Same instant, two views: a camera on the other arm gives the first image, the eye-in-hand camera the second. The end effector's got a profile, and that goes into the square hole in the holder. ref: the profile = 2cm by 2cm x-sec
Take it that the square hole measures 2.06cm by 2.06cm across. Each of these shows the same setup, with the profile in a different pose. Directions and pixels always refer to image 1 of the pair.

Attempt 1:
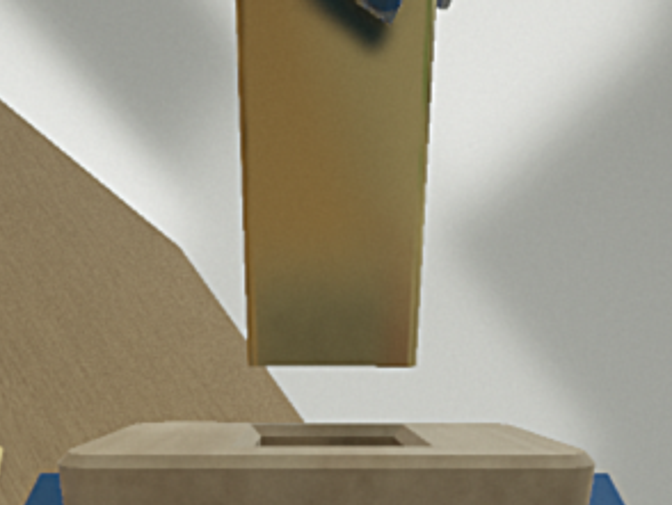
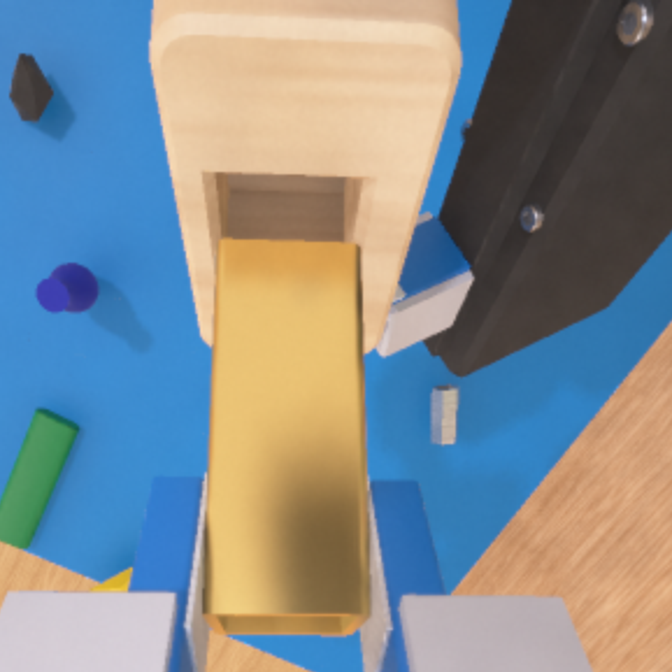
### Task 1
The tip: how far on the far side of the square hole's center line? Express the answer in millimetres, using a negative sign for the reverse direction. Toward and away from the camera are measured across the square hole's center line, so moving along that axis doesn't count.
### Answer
0.0
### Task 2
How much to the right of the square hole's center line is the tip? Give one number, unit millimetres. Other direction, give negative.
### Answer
0.0
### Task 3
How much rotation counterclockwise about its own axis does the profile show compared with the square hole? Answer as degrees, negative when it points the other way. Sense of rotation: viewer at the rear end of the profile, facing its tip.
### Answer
0
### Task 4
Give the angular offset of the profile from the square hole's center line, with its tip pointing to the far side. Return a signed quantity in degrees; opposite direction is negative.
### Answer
0
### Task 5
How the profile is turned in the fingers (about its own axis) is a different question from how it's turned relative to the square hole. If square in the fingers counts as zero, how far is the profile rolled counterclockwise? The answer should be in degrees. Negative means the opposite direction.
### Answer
0
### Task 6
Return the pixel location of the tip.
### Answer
[329, 365]

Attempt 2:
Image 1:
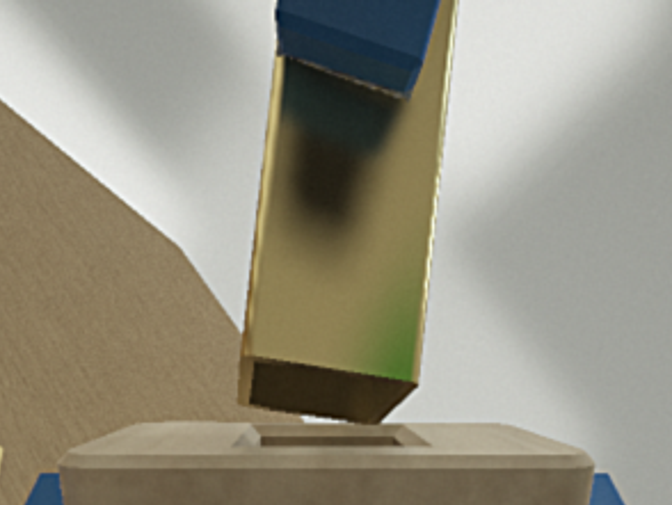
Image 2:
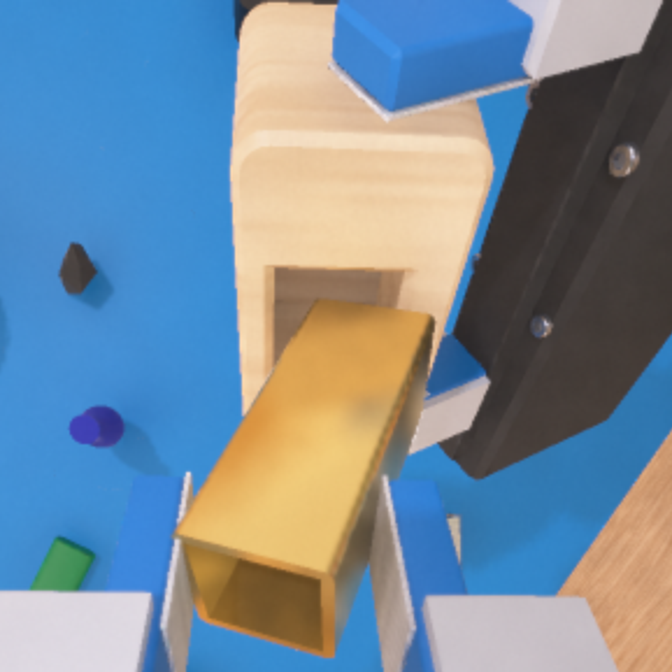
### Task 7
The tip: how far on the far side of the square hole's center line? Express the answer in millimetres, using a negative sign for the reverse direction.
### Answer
-6.2
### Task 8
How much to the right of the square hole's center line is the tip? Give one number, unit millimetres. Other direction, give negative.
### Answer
-1.4
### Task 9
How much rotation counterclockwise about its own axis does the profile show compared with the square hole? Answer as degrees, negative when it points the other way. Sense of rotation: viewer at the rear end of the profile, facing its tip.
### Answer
+7
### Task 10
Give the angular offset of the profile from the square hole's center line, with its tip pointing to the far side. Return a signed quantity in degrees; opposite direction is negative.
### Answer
-21
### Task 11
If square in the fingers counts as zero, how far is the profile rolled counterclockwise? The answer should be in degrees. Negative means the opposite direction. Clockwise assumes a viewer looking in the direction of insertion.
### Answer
+6
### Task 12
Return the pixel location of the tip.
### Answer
[318, 395]
